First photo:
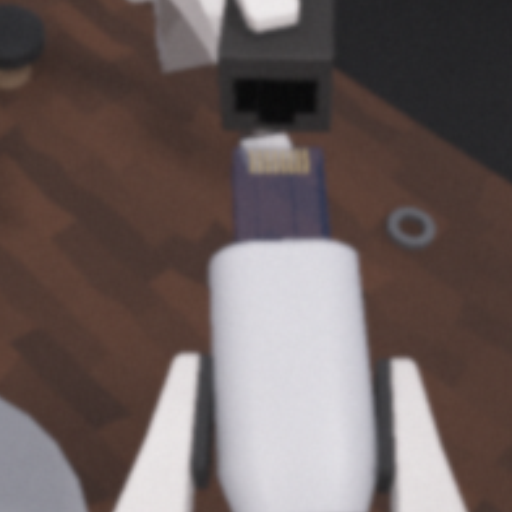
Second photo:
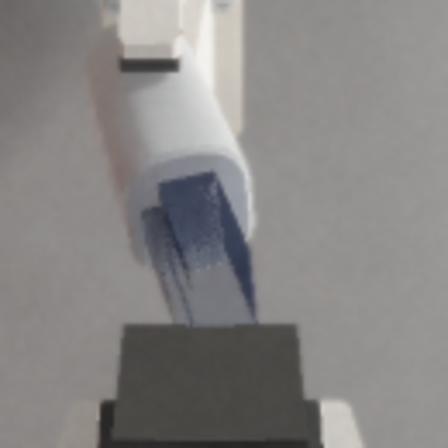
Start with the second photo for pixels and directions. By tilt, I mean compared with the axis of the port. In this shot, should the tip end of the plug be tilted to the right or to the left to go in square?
It should be tilted to the left.
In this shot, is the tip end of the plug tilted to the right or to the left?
It's tilted to the right.
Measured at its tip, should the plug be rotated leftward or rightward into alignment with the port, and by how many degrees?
Leftward, 14°
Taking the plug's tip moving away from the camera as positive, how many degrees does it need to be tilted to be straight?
-5°
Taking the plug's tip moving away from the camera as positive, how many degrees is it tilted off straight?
5°
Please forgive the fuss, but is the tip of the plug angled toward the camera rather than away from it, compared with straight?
No
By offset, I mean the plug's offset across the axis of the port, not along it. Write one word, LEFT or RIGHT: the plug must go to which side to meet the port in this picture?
LEFT
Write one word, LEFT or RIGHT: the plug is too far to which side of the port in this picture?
RIGHT
